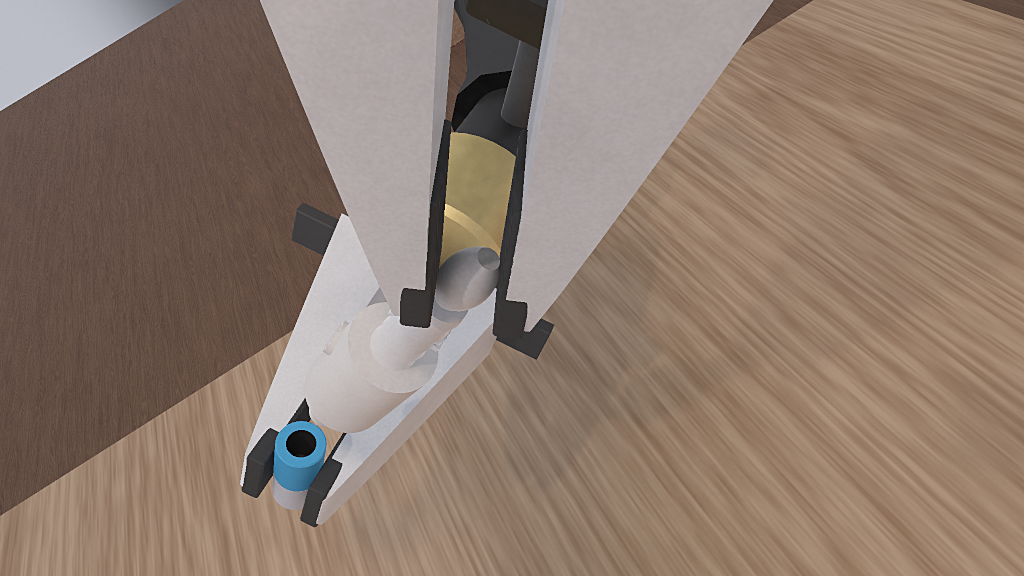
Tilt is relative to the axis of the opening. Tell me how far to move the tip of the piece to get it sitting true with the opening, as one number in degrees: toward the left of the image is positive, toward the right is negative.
-15°

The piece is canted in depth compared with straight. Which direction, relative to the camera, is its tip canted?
Away from the camera

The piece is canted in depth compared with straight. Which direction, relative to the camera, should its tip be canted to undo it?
Toward the camera

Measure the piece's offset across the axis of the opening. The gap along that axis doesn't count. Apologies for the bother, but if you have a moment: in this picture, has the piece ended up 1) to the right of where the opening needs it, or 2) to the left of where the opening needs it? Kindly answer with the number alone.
1

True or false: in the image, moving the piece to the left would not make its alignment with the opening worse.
True

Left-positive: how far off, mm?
-4.8 mm
